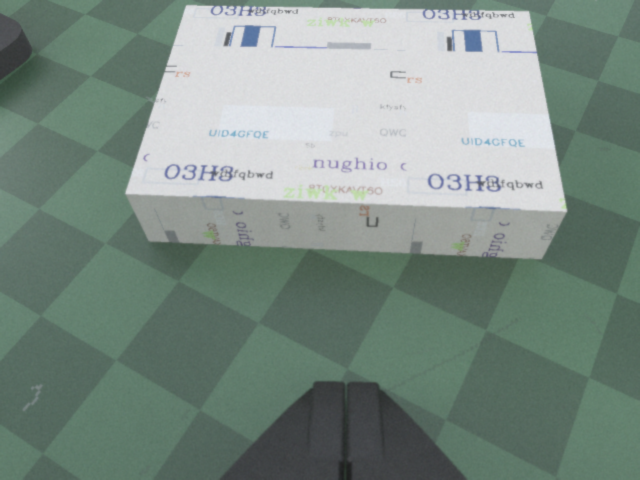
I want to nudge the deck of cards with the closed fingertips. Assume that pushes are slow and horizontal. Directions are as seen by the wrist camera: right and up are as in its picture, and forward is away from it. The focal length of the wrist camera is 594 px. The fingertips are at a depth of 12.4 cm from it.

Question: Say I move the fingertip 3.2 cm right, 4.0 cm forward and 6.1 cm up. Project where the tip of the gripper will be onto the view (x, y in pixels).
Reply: (455, 135)

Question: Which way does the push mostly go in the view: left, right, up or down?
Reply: up

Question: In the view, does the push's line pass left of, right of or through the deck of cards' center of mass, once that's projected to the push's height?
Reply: Right of it

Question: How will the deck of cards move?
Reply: It slides, and turns counterclockwise by about 30° (seen from above).
